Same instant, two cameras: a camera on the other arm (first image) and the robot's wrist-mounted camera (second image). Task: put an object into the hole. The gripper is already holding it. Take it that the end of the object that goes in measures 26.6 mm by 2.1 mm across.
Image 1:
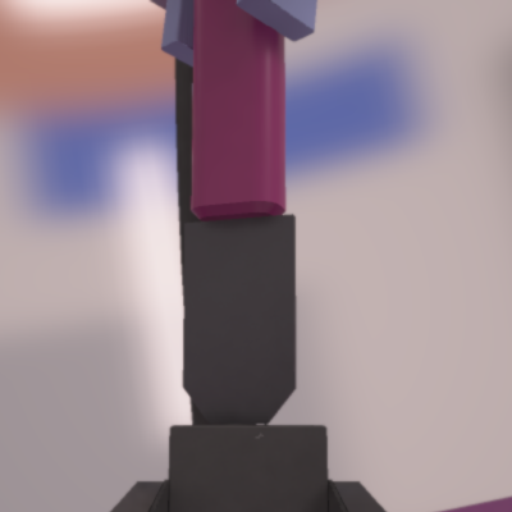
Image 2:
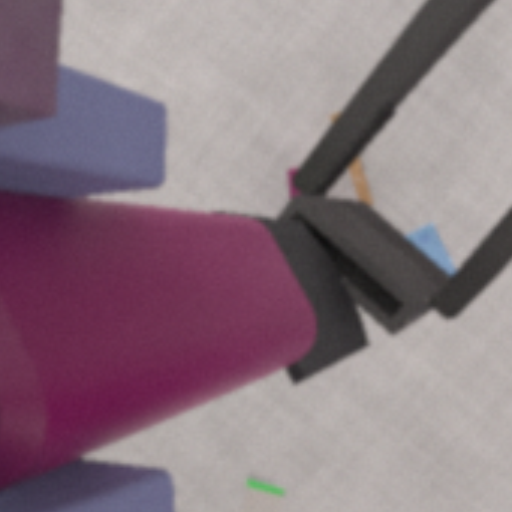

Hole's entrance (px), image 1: (248, 425)
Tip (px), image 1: (238, 423)
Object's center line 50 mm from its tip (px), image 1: (238, 205)
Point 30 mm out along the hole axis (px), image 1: (248, 290)
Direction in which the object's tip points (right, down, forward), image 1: [0.00, 0.99, -0.11]
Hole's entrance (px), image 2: (343, 263)
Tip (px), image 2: (341, 284)
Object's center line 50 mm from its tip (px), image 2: (243, 298)
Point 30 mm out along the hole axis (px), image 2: (288, 273)
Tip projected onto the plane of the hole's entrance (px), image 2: (341, 284)
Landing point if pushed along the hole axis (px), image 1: (238, 424)

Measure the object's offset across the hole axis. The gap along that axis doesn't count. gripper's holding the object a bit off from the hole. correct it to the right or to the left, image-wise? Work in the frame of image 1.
to the right

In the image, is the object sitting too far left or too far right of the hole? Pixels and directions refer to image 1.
Left

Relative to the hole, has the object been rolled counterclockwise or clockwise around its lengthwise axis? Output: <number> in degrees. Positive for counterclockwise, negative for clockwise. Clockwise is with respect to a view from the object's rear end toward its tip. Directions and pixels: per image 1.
-19

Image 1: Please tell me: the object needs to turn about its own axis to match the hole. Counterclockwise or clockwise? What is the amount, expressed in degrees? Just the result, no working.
Counterclockwise, 19°

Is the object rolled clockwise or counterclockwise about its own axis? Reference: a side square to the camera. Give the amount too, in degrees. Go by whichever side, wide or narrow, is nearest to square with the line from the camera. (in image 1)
Clockwise, 20°

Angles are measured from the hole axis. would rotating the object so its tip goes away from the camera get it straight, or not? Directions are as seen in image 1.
no

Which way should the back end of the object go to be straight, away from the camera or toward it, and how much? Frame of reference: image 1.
Away from the camera, 3 degrees.

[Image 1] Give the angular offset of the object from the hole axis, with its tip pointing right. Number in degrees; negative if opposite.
0

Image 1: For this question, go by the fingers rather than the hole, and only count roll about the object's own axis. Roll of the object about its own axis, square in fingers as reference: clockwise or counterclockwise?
Counterclockwise

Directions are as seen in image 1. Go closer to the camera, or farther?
Closer.

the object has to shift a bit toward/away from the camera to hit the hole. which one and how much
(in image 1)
toward, 3.3 mm
